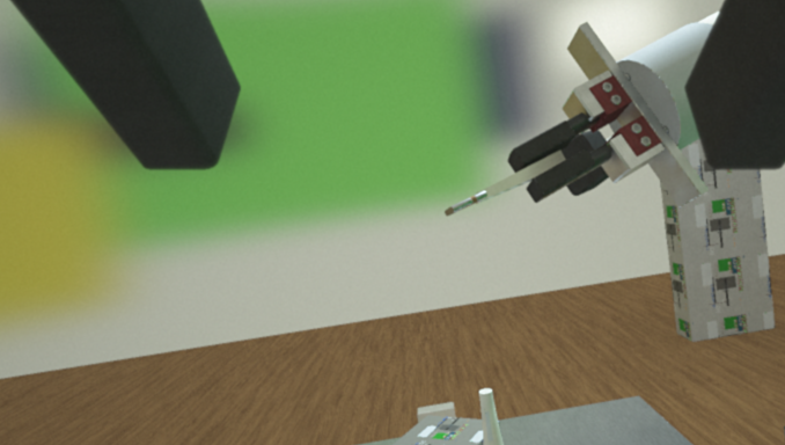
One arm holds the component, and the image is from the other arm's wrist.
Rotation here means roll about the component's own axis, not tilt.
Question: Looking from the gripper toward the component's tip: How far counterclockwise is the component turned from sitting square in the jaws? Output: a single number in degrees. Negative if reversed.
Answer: 8

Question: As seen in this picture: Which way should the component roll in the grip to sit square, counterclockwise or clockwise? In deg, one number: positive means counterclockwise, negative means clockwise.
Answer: 8
